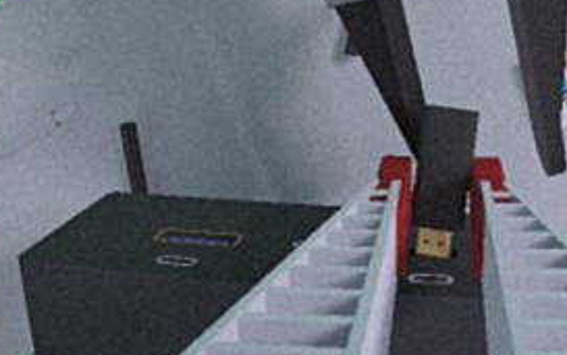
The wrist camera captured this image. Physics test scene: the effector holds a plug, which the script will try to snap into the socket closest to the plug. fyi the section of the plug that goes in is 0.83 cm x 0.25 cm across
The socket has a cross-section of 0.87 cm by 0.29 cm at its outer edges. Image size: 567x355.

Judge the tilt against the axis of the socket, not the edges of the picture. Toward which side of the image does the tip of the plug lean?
Left

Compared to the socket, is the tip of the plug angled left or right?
Left.

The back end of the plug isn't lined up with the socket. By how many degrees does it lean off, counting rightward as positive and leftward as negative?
+5°

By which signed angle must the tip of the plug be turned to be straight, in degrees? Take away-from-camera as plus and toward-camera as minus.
+6°

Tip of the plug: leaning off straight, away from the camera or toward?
Toward
